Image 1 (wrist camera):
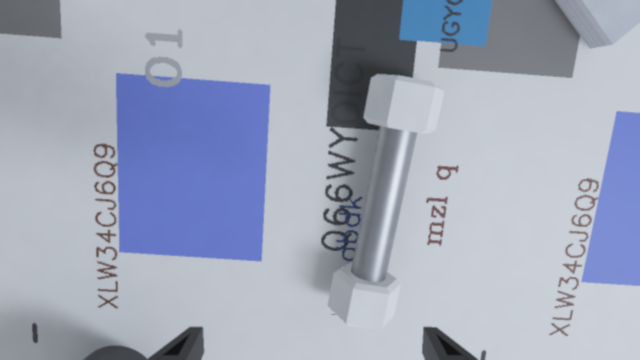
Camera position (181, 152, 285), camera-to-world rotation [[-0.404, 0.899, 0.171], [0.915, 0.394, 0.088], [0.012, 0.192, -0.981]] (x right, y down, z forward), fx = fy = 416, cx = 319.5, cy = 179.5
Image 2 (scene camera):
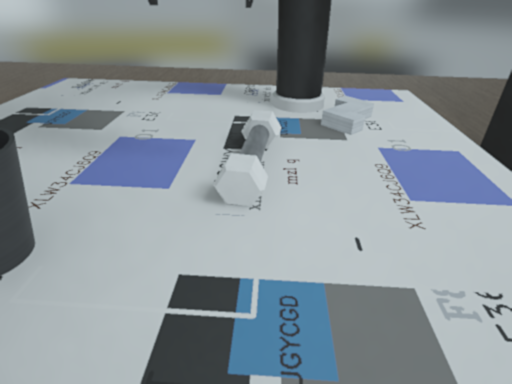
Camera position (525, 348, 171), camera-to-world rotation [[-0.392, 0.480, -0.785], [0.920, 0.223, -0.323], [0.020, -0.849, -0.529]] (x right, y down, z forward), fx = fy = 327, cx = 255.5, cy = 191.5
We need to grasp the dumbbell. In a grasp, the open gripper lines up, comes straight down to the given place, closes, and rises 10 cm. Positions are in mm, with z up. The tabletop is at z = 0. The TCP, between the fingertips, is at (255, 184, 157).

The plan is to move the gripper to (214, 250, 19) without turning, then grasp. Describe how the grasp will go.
A finger hits the dumbbell on the way in.

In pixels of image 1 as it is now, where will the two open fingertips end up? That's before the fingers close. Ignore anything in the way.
(374, 205) and (485, 206)

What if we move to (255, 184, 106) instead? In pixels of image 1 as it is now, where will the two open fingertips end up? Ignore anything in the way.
(233, 276) and (394, 276)
